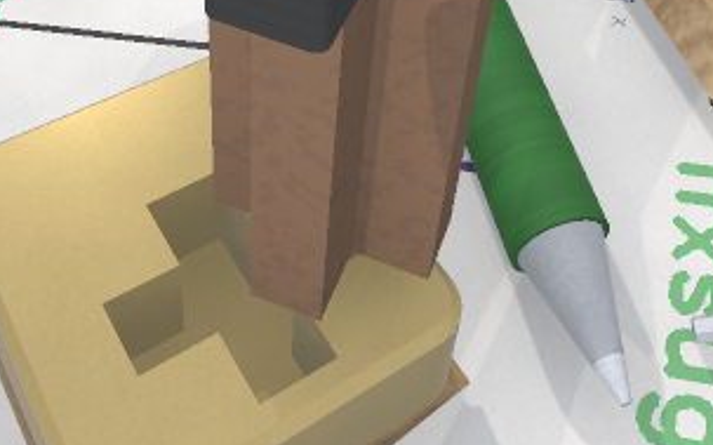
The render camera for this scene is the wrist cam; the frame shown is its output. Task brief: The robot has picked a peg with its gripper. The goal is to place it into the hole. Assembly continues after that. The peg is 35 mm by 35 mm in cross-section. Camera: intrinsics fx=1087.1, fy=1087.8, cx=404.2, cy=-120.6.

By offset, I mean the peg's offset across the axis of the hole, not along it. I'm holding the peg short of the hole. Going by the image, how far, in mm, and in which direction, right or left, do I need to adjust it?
14.0 mm, left

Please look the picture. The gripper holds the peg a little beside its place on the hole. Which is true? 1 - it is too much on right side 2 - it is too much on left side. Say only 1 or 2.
1

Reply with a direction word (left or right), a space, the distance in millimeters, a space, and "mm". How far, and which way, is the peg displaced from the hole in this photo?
right 14.0 mm

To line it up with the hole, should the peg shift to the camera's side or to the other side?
the camera's side

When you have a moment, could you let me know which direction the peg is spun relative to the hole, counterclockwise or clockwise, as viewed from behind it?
Counterclockwise

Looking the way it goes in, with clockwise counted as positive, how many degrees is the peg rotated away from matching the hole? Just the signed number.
-36

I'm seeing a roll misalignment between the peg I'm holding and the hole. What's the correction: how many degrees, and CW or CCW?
36° CW
